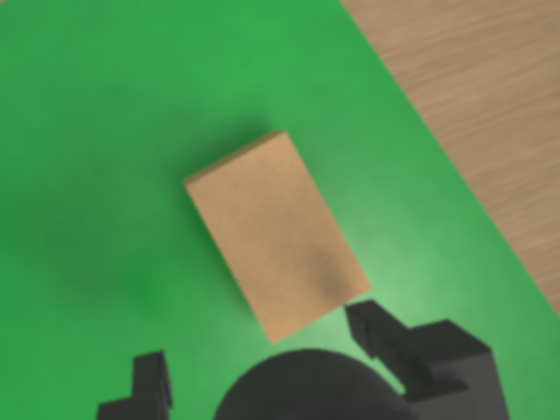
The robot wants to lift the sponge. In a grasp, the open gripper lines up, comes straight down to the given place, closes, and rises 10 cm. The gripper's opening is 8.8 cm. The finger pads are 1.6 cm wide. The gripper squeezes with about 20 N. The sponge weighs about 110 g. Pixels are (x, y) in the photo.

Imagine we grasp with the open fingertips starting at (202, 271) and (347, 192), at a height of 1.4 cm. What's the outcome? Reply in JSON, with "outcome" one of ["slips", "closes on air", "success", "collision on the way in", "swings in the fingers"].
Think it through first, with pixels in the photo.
Way in: clear.
The fingers overlap it by 1.1 cm from their tips.
Width at the pads: 5.8 cm
Once gripped, the pads press on it head-on.
Weight: about 110 g
Center of mass: (272, 231), 0.0 cm horizontally from the middle of where it's gripped
The pads can hold that.
Answer: {"outcome": "success"}
